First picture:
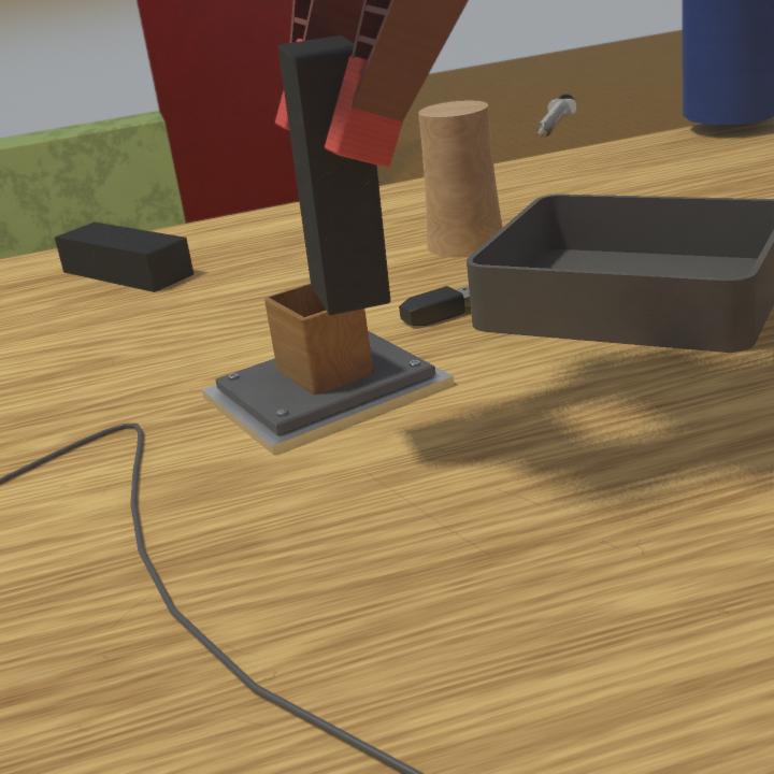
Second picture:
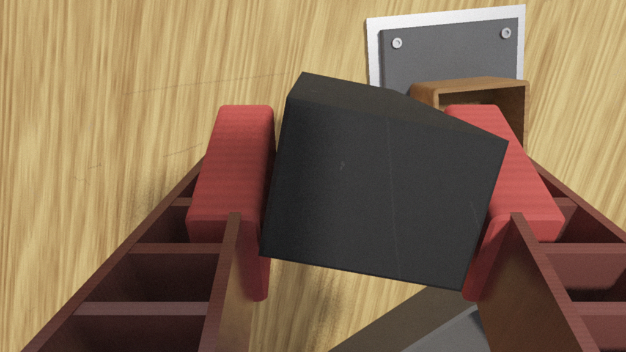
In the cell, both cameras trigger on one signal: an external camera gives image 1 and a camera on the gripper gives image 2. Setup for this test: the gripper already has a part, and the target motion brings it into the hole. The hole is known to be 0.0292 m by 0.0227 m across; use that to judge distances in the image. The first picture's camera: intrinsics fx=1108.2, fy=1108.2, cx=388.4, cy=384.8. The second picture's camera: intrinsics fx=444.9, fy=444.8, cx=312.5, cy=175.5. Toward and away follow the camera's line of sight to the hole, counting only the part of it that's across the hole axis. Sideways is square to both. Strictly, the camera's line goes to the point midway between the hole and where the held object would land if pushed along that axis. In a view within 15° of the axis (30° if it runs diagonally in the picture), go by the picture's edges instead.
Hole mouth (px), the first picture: (313, 298)
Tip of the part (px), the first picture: (350, 295)
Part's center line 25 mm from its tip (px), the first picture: (341, 222)
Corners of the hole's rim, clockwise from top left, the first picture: (268, 297), (320, 280), (359, 299), (304, 317)
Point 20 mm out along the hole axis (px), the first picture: (304, 247)
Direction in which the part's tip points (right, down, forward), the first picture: [0.09, 0.88, 0.46]
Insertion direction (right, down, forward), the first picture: [0.12, 0.90, 0.43]
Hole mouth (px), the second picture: (481, 123)
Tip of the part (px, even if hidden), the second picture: (340, 115)
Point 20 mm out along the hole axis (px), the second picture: (509, 133)
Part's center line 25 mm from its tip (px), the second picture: (347, 129)
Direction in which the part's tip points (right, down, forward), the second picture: [0.00, -0.26, 0.96]
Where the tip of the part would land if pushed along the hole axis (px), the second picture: (335, 108)
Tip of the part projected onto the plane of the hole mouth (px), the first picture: (356, 343)
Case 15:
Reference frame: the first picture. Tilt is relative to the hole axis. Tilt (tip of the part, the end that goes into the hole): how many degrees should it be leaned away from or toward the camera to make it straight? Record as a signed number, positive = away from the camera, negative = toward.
-2.3°
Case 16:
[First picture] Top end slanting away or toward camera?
toward
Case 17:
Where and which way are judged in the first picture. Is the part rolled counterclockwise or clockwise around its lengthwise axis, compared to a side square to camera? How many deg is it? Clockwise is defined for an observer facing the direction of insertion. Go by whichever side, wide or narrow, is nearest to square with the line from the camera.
11.5 degrees counterclockwise
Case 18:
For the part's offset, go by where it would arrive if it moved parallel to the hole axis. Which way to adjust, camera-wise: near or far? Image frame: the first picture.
Far.
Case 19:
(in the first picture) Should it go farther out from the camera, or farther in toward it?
Farther out from the camera, 48.2 mm.
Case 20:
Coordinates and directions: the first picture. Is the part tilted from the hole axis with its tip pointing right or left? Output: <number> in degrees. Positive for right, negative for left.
-1.1
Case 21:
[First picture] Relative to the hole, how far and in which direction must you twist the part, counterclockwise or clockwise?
Twist it 16.2° counterclockwise.
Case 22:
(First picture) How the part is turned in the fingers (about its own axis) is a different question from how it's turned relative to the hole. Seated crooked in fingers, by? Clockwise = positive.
+11.1°
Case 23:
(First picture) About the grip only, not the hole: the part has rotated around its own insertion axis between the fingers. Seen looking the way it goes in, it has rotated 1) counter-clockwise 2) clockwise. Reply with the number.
2
